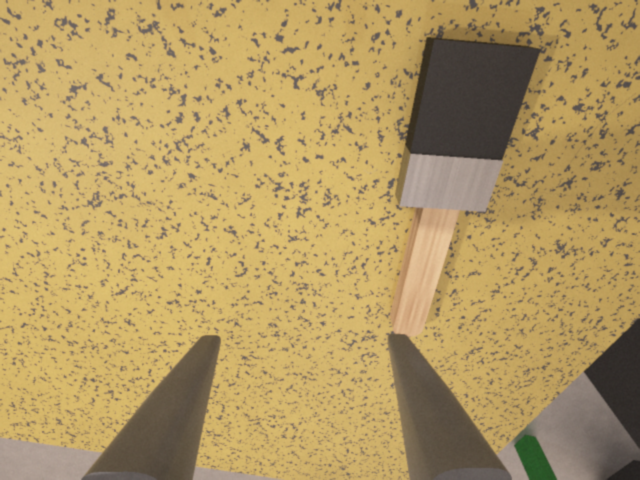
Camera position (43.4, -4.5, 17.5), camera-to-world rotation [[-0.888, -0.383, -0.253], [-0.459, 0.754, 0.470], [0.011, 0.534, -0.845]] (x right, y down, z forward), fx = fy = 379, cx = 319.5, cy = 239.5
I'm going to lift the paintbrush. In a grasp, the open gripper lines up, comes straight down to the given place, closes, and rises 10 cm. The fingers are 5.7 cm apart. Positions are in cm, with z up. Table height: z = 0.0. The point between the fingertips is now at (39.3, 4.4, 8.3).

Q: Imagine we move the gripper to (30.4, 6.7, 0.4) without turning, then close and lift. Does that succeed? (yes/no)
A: yes

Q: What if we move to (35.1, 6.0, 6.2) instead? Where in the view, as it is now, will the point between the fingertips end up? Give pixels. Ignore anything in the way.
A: (375, 355)

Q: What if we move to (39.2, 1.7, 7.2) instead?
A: (343, 264)
